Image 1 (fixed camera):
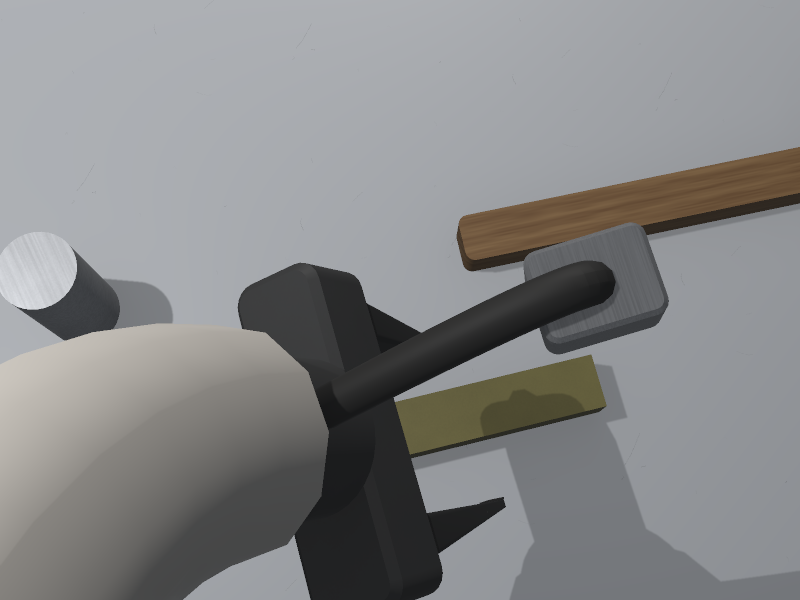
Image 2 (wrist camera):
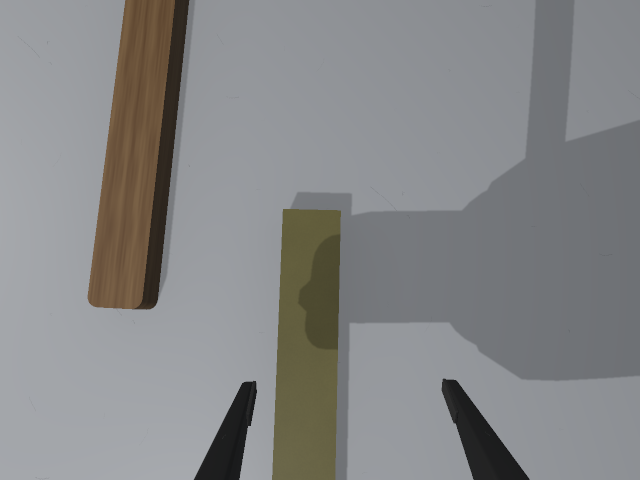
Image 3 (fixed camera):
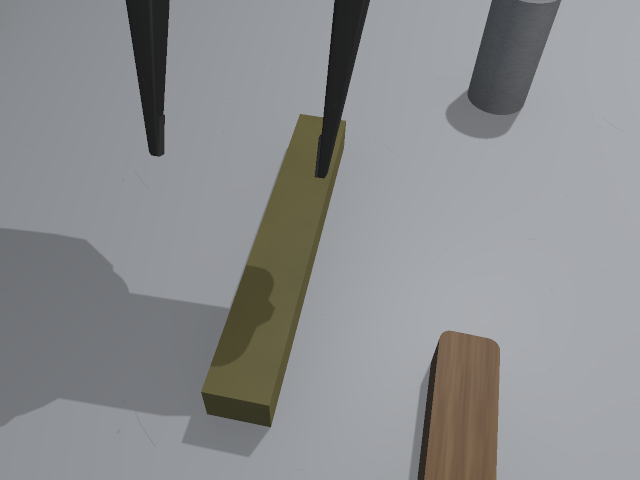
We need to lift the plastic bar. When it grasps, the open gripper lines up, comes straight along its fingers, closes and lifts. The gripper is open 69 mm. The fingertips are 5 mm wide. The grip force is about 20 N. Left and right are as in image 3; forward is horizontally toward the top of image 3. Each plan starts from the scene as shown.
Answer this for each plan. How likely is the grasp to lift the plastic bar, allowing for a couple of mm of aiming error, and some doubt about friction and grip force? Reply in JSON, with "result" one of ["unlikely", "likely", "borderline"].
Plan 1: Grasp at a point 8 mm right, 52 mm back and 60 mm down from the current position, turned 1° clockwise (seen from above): {"result": "borderline"}
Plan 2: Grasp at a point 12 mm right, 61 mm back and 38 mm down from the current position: {"result": "unlikely"}
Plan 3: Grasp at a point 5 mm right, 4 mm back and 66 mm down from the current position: {"result": "likely"}
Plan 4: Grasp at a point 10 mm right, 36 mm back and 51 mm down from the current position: {"result": "unlikely"}
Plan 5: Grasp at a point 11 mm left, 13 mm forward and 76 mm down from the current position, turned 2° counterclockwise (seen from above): {"result": "unlikely"}
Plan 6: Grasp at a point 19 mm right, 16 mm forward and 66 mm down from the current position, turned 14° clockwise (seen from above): {"result": "likely"}
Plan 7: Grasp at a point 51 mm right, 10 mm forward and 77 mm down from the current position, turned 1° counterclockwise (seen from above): {"result": "unlikely"}
